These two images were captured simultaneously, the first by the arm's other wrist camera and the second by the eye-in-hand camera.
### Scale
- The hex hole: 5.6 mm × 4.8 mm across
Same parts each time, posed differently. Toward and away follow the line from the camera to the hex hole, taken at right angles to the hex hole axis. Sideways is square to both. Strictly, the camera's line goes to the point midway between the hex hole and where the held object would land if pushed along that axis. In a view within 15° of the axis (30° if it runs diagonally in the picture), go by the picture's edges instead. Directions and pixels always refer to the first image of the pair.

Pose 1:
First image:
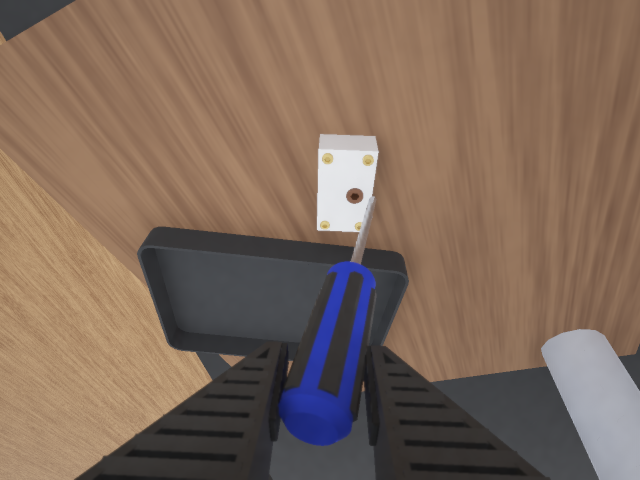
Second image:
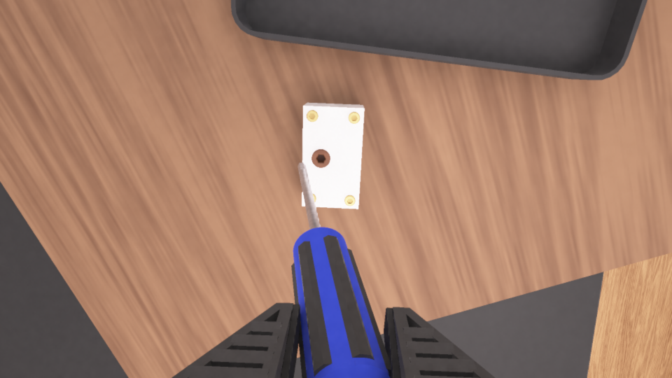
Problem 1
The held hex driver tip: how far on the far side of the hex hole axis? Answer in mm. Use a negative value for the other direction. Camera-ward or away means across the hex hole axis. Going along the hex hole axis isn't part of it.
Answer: -1
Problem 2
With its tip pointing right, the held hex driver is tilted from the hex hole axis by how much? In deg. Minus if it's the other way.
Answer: +10
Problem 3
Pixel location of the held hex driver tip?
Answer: (372, 199)

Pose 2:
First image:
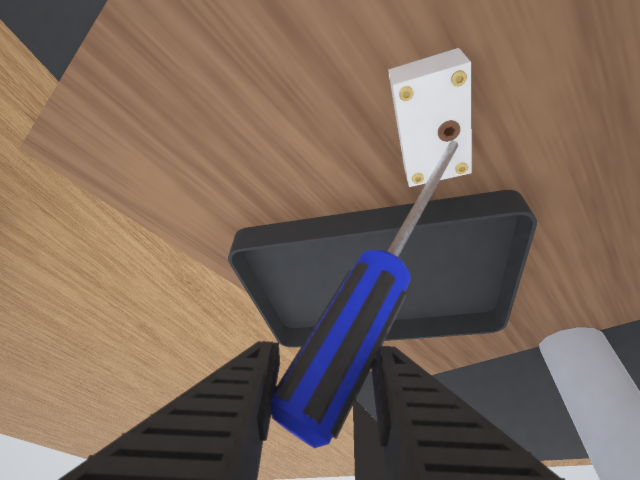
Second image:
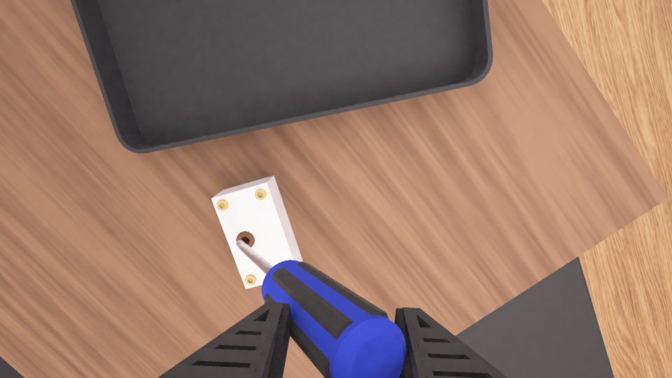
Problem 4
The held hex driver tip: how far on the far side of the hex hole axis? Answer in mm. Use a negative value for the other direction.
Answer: +2
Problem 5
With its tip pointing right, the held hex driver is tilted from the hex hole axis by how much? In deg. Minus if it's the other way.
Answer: +29
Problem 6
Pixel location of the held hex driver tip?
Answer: (454, 144)
